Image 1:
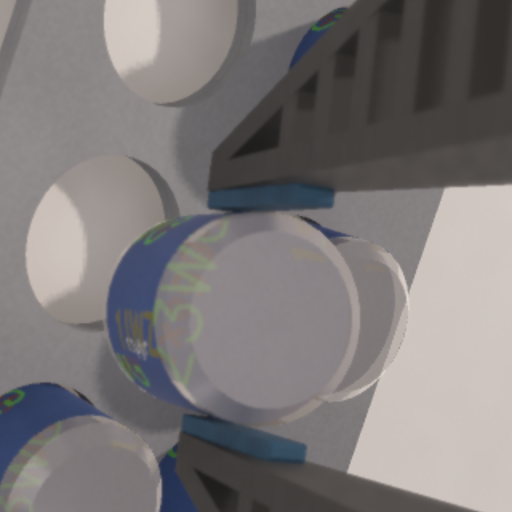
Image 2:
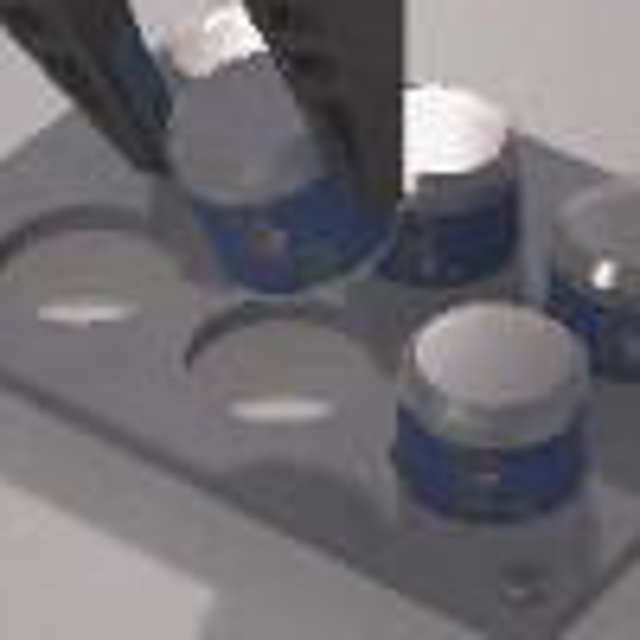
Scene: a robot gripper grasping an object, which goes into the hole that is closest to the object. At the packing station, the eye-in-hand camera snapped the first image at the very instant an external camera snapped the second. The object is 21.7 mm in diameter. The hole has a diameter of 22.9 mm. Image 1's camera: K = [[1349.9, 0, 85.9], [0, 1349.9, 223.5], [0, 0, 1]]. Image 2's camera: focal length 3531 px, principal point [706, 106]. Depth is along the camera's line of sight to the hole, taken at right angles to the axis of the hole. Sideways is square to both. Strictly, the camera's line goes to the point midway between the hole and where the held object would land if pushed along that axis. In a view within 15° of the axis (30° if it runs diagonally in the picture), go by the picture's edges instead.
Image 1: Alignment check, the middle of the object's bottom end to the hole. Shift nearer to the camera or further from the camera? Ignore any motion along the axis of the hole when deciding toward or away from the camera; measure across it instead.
nearer

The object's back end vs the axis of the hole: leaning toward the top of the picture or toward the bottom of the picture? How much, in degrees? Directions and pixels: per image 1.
up, 6.8 degrees

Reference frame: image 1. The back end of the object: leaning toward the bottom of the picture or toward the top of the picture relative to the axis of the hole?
up

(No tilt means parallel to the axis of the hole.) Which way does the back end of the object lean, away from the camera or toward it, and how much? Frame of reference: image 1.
Toward the camera, 17.1 degrees.
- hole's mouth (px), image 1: [106, 244]
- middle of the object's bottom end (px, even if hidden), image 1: [186, 309]
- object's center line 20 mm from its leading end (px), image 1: [258, 318]
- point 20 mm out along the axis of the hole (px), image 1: [196, 282]
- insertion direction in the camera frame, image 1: [-0.50, -0.20, 0.84]
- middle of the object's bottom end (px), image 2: [313, 243]
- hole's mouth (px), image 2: [283, 356]
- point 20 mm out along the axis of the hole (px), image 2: [281, 224]
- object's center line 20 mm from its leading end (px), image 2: [261, 125]
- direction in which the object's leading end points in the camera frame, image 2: [0.22, 0.69, 0.69]
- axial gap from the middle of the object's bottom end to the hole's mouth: 18 mm
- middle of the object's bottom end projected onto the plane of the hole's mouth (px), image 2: [314, 361]
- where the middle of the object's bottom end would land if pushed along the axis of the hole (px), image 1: [106, 273]

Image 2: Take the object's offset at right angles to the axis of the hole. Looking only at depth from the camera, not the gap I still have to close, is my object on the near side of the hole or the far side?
It's on the near side.
